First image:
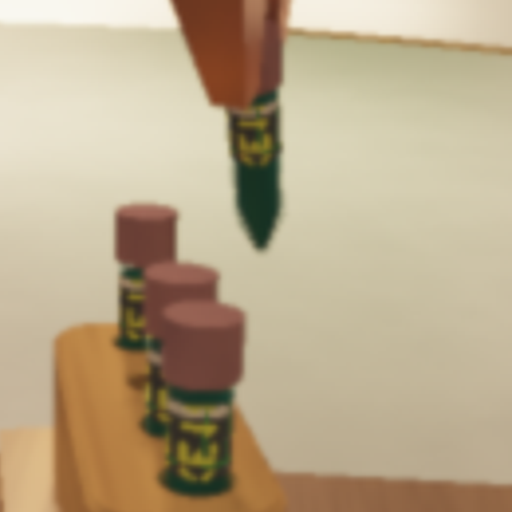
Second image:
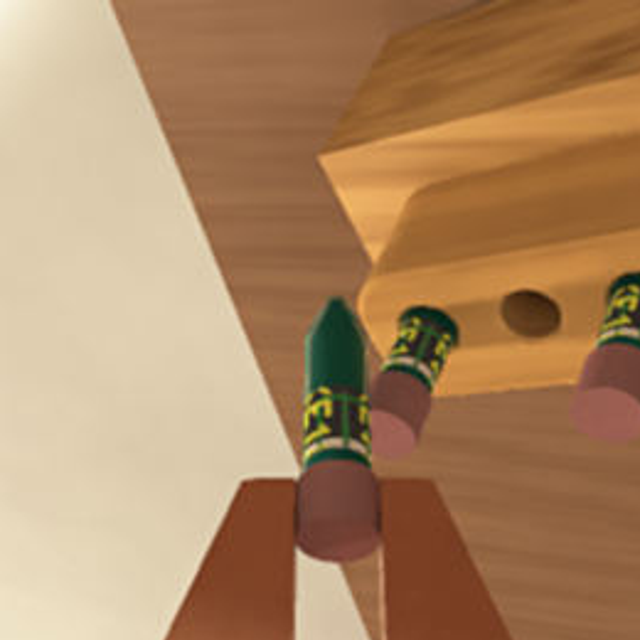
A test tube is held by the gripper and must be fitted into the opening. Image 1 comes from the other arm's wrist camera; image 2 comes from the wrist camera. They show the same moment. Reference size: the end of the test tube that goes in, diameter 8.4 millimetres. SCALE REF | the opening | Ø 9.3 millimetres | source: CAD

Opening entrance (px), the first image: (158, 380)
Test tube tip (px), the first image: (261, 251)
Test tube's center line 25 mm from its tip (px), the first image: (253, 118)
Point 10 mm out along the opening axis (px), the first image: (160, 318)
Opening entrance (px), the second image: (529, 317)
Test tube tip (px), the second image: (336, 299)
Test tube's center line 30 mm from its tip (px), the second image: (337, 473)
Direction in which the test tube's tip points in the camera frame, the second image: [-0.02, -0.86, 0.51]
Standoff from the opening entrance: 15.3 mm
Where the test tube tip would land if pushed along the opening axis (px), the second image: (372, 229)
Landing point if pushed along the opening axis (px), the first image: (256, 338)
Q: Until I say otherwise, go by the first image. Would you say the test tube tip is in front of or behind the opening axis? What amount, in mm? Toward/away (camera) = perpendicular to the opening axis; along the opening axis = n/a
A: Behind, 21.4 mm
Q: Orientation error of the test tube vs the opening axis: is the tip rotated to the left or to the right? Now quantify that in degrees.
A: Right, 6°
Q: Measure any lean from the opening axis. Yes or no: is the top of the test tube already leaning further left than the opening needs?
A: yes
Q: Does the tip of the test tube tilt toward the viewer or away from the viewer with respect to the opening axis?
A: Away
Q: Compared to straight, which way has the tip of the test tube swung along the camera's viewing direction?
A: Away from the camera
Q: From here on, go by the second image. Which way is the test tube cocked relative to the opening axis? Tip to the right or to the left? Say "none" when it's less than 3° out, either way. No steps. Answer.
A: Left
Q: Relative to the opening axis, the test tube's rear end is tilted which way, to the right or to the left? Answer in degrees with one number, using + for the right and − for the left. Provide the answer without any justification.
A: 20
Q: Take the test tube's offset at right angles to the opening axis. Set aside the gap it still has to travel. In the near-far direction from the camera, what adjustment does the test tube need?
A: Move it farther from the camera.
